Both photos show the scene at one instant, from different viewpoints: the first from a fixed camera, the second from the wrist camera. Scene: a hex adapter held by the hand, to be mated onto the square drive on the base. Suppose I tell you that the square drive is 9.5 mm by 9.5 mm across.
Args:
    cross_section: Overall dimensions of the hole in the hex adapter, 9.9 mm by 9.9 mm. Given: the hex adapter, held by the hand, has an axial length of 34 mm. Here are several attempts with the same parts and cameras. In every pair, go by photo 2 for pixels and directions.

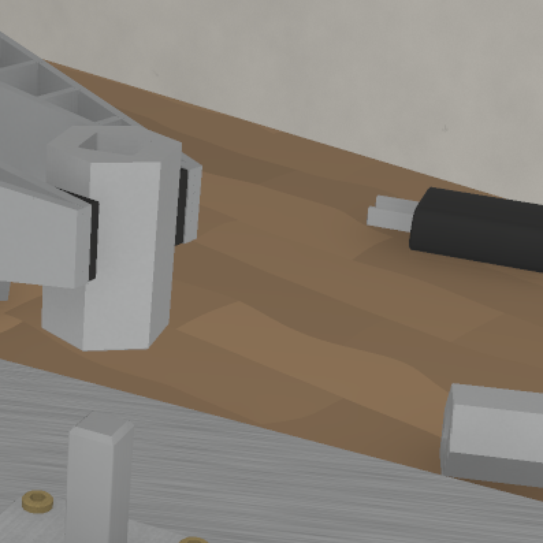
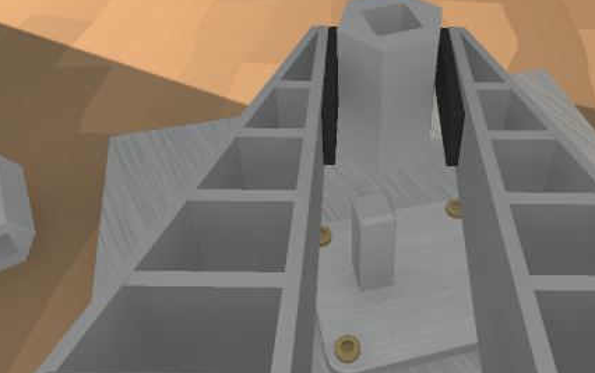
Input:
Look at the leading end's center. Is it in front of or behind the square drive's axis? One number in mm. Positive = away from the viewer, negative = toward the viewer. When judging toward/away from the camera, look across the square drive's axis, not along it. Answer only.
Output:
1.7

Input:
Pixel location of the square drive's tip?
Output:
(374, 204)

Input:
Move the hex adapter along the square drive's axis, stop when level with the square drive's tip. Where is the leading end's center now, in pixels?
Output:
(383, 200)

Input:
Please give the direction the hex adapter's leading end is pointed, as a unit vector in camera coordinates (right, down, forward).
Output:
[0.00, 0.81, 0.59]

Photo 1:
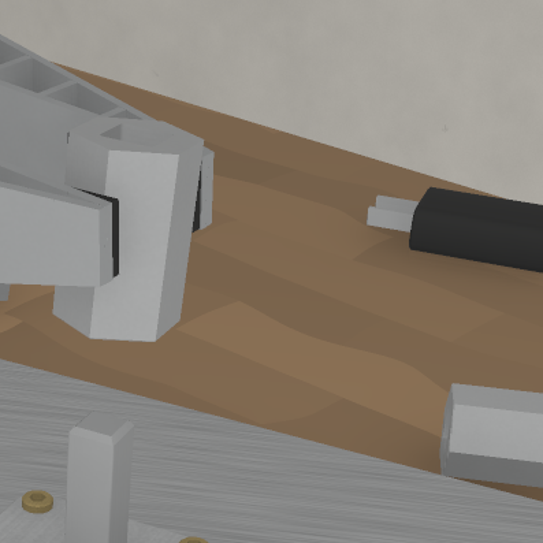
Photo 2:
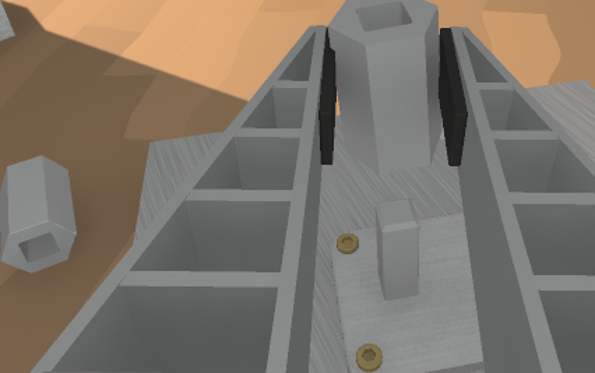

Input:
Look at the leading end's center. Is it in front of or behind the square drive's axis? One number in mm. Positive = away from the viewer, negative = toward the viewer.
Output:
1.7

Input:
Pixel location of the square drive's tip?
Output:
(396, 211)

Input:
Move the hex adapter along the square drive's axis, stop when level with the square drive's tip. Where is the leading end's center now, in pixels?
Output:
(395, 206)

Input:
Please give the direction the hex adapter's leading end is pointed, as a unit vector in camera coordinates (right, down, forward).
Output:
[0.10, 0.84, 0.54]

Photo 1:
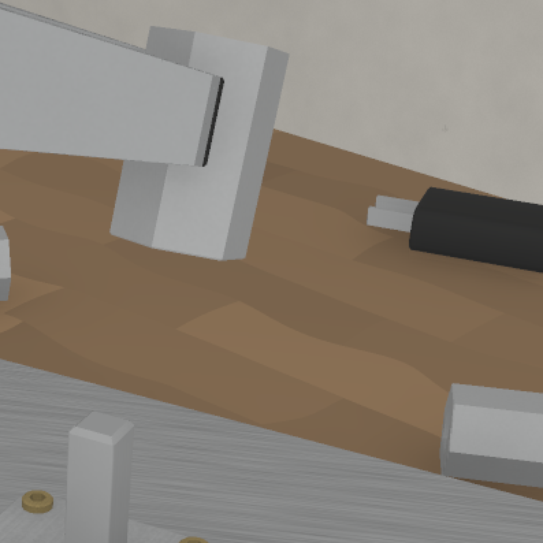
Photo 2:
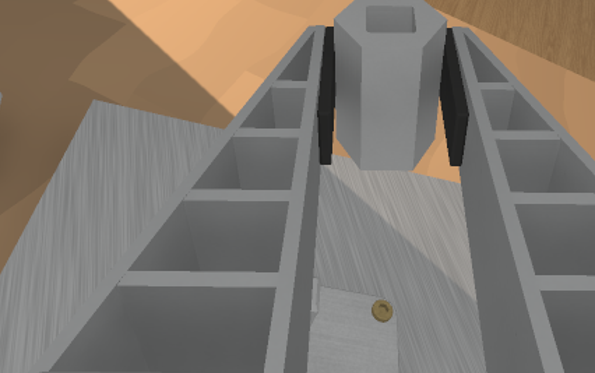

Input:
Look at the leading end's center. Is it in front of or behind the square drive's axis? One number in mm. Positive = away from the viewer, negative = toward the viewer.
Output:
17.4

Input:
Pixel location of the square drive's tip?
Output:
(302, 289)

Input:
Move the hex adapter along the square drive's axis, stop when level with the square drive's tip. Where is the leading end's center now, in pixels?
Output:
(335, 241)

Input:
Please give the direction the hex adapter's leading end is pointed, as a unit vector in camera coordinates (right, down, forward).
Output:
[0.00, 0.81, 0.59]

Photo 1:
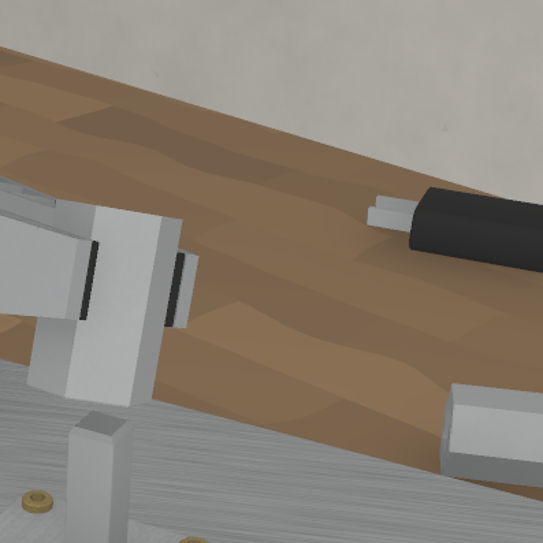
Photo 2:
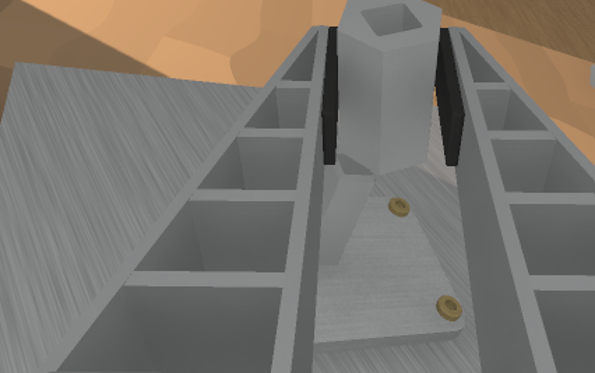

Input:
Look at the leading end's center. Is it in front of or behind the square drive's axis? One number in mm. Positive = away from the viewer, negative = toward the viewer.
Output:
2.6

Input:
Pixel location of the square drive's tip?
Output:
(353, 164)

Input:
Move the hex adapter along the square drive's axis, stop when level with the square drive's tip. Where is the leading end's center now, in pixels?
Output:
(373, 166)

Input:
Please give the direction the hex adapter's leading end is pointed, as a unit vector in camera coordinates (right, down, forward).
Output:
[0.00, 0.81, 0.59]

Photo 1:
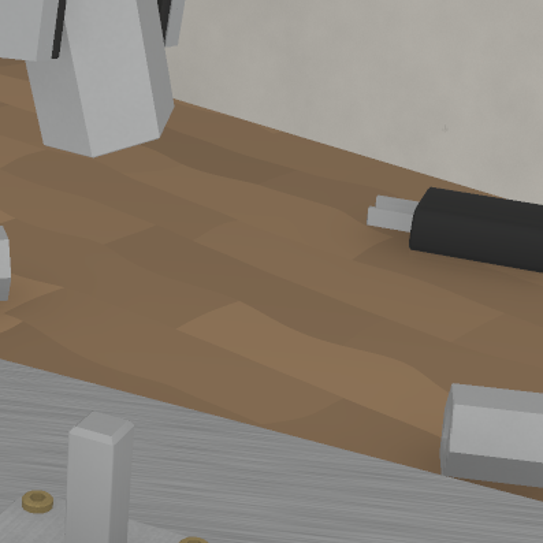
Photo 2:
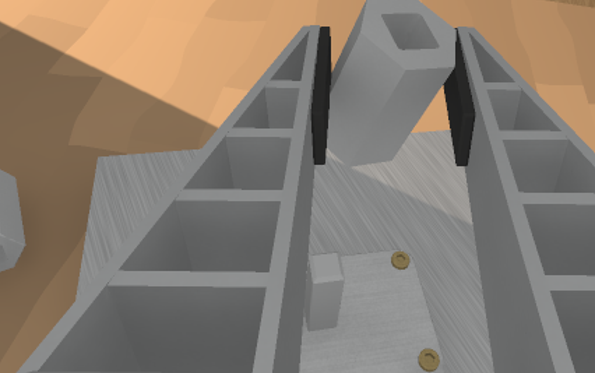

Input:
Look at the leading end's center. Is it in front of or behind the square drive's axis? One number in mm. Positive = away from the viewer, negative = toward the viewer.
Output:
0.4

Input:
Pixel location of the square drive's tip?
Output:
(326, 264)

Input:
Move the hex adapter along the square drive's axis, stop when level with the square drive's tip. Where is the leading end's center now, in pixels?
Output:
(334, 264)

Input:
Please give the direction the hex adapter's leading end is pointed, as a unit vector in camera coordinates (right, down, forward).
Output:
[-0.34, 0.67, 0.66]

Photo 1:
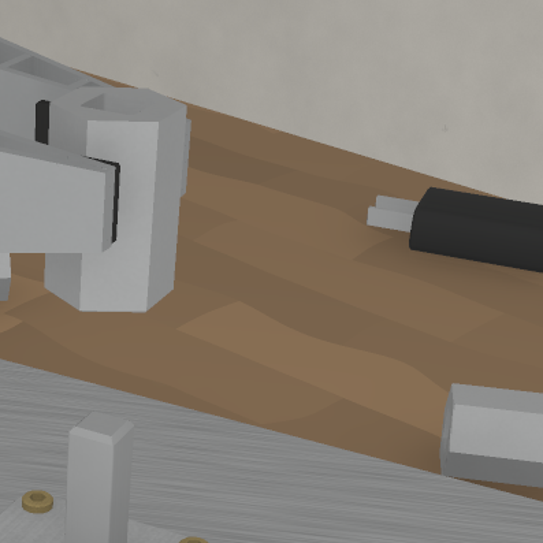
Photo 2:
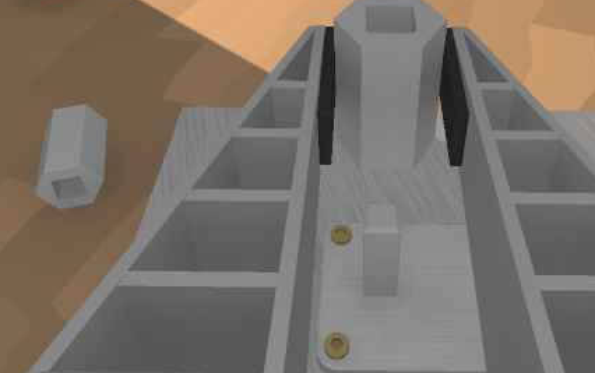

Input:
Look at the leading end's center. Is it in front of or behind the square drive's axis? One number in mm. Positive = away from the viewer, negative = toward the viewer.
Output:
0.0

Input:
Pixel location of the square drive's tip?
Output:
(382, 215)

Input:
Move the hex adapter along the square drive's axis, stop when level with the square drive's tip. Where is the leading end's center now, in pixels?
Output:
(382, 215)

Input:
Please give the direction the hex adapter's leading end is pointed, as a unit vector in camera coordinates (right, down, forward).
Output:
[0.00, 0.81, 0.59]
